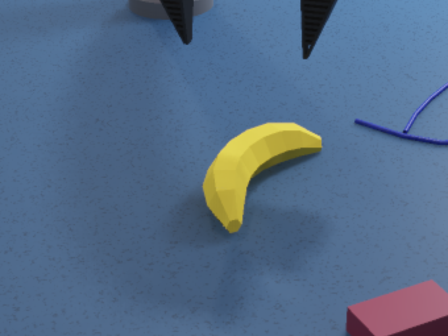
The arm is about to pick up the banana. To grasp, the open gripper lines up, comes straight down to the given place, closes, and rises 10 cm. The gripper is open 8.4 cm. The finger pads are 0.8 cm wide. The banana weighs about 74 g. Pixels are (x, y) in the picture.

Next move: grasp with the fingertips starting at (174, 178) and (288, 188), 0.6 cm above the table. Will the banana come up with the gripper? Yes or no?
Yes
